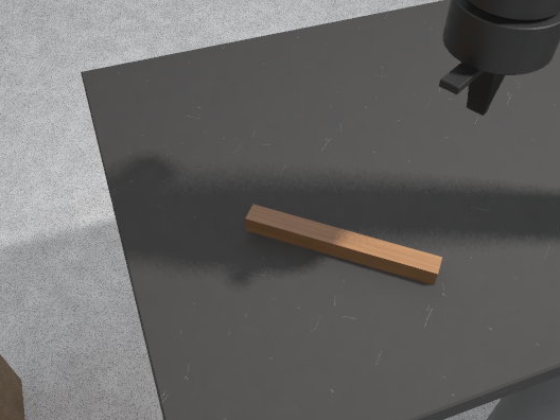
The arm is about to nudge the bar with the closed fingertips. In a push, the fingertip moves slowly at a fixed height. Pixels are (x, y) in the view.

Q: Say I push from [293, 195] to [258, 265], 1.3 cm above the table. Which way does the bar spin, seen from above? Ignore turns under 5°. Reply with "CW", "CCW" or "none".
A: CCW
